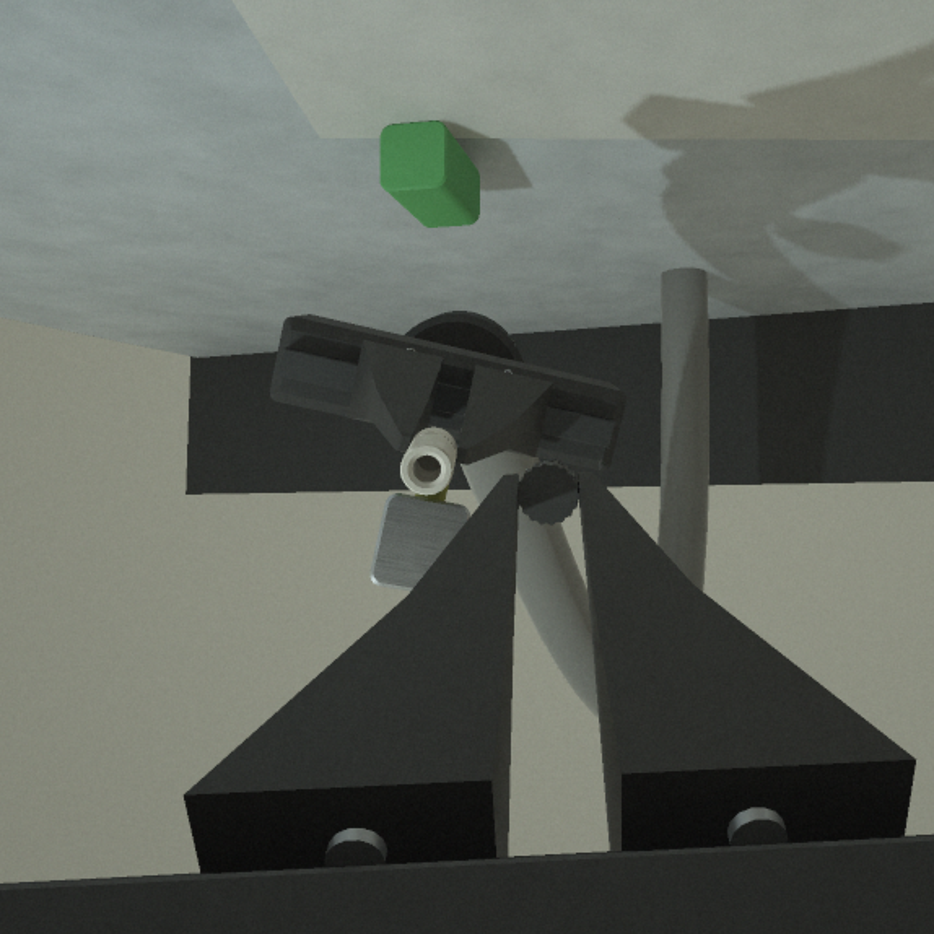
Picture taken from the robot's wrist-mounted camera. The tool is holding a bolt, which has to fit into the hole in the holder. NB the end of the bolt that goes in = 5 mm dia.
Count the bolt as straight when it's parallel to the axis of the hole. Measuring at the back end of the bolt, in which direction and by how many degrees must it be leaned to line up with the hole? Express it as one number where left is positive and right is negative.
-8°
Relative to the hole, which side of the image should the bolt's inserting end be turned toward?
Left
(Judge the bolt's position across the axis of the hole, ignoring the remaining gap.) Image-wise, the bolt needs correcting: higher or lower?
Higher
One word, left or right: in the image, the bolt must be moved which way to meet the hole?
left
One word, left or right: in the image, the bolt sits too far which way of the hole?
right
